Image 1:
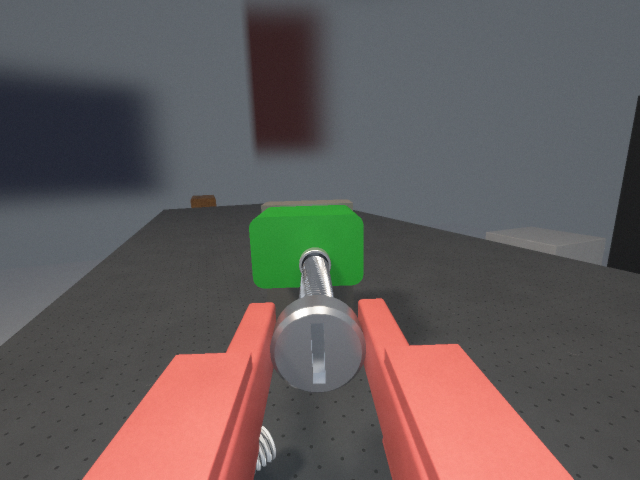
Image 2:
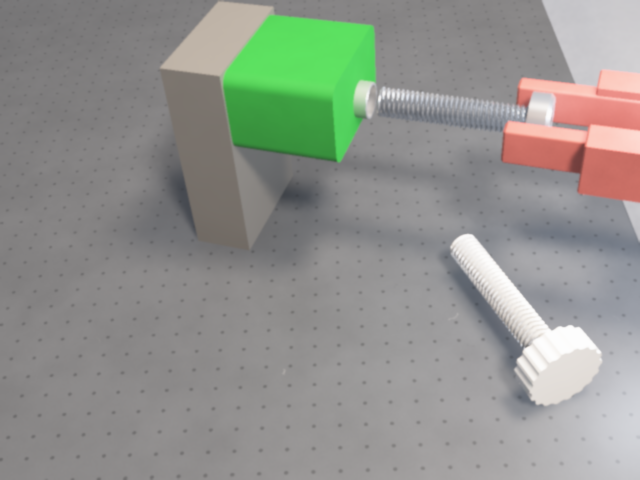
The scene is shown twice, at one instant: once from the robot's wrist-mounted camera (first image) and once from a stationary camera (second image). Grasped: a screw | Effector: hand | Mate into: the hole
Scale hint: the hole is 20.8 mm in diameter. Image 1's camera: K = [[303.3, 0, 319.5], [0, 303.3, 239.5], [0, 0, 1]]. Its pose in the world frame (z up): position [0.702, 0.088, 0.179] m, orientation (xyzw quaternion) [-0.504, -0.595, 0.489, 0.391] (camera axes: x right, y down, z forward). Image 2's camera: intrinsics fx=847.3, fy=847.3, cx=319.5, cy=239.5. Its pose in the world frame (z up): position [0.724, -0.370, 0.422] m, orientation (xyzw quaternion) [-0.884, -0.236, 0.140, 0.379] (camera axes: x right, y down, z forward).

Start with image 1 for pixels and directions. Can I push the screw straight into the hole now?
Yes. It's lined up and straight, so push it straight in.
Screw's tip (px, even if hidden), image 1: x=315, y=268
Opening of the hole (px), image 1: x=315, y=265
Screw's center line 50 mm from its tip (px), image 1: x=316, y=294
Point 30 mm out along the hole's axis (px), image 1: x=315, y=279
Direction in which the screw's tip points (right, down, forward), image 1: [-0.02, -0.21, 0.98]
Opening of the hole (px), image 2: x=371, y=100
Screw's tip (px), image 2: x=380, y=101
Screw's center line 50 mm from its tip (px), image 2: x=455, y=111
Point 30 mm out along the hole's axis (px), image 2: x=415, y=106
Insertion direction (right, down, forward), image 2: [-0.94, -0.17, 0.29]
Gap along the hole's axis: 6.1 mm
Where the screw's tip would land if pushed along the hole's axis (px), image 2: x=371, y=100
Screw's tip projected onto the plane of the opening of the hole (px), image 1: x=315, y=265
